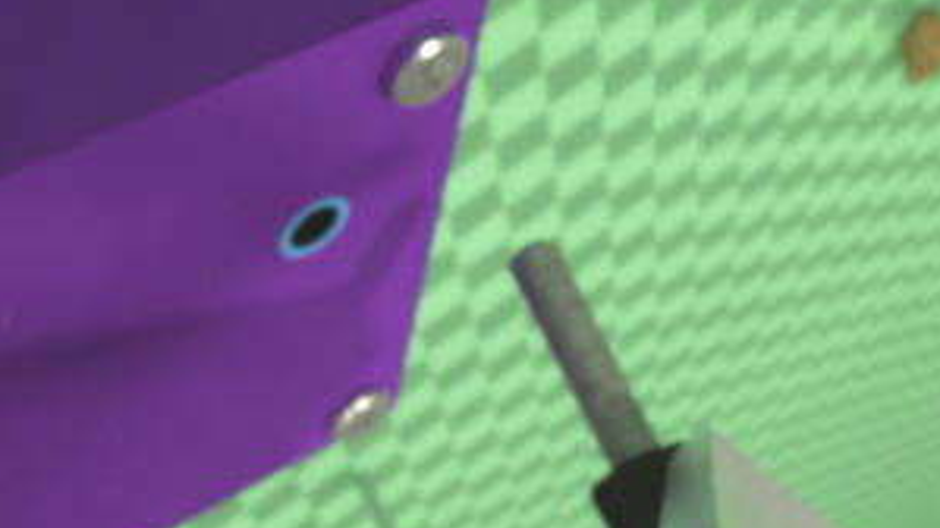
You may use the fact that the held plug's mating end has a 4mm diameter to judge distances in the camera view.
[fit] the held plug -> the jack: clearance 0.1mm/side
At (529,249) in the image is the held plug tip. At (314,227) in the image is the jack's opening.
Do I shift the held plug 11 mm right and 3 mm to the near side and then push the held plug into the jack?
No. That move goes the wrong way. Swing the held plug's tail end 12° right and 5° to the near side, pivoting on its leading end. Move the held plug 11 mm left and 3 mm to the near side. Then slide it straight in.
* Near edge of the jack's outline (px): (304,216)
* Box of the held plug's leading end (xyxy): [512, 239, 546, 260]
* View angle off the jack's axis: 63°
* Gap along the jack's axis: 11 mm
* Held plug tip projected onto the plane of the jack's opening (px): (440,144)
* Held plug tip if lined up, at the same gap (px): (402,335)
